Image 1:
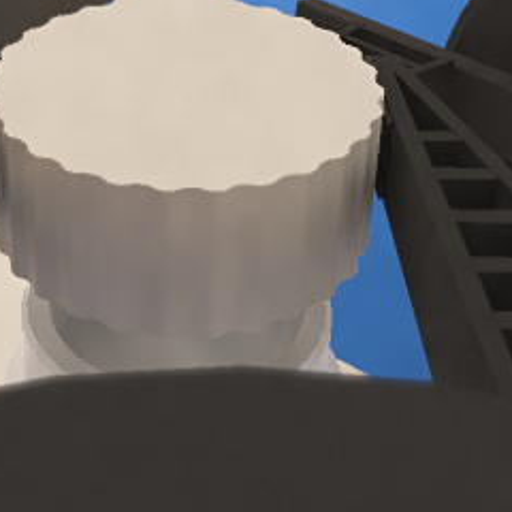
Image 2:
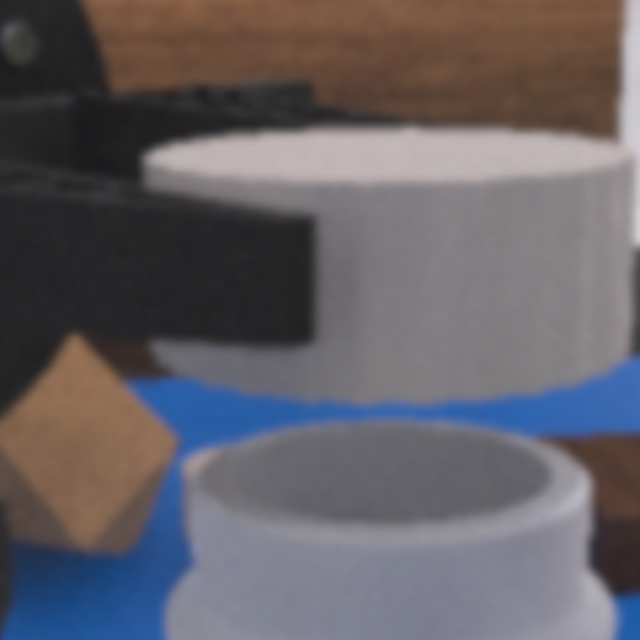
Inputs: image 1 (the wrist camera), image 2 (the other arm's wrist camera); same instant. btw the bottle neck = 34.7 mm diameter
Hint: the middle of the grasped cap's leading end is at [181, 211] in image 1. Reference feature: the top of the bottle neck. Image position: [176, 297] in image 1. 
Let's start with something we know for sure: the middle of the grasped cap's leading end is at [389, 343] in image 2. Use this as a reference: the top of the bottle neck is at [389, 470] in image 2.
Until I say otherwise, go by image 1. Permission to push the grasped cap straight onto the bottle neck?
Yes. It's lined up and straight, so guide it straight on.
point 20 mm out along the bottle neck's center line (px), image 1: [180, 144]
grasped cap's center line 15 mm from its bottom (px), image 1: [184, 89]
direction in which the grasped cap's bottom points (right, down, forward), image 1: [-0.01, 0.91, 0.42]
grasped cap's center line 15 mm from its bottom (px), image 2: [389, 166]
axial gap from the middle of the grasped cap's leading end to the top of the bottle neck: 11.4 mm
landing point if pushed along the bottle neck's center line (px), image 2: [389, 471]
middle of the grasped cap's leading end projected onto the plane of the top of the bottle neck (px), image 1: [178, 295]
